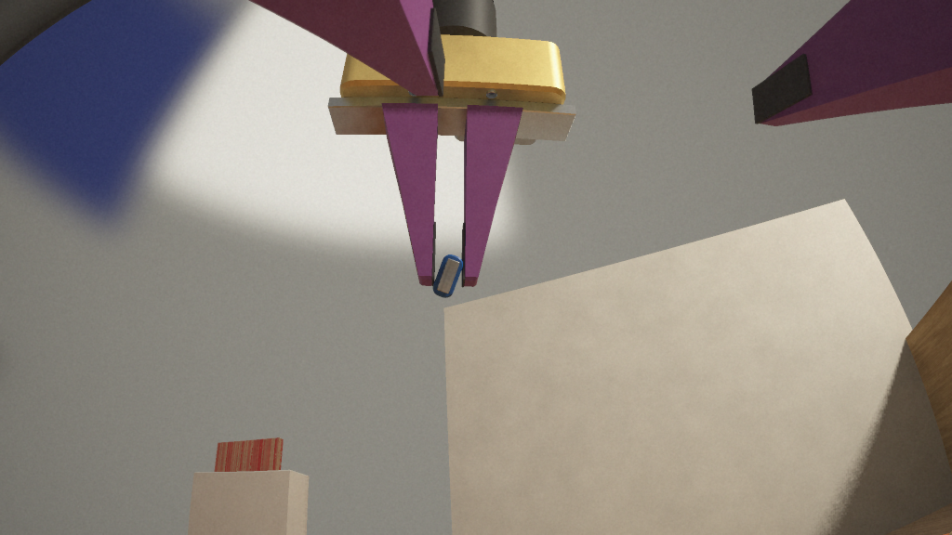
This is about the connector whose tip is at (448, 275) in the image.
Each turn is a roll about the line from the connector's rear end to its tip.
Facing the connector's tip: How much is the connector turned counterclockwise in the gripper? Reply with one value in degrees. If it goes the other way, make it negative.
-18.9
